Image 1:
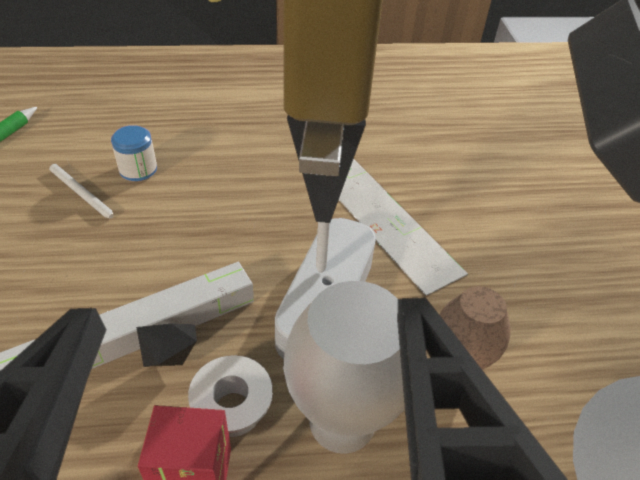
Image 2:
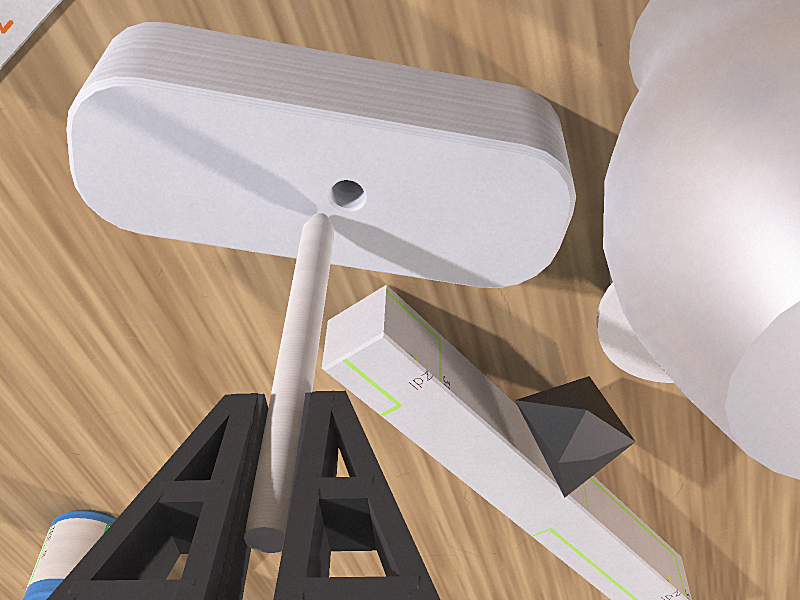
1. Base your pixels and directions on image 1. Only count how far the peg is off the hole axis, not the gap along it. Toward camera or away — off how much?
5.1 mm away from the camera.
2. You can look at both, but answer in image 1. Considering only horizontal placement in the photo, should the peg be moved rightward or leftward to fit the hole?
It should be moved rightward.
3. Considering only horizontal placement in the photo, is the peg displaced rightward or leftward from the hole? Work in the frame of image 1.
It's displaced leftward.
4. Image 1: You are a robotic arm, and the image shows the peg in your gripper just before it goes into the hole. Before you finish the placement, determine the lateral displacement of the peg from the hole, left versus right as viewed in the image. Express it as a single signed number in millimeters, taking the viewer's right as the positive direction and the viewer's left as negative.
-3.7 mm
